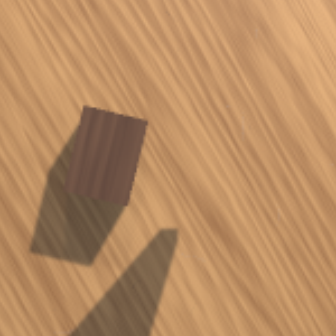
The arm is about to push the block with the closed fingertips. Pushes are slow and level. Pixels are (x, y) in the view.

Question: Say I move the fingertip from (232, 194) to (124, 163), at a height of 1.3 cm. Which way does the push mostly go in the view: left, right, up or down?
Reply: left

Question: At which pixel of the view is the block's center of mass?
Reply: (106, 157)

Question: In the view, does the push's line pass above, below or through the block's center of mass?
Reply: Through it

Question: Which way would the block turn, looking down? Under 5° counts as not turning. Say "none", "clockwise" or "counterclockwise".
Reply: none
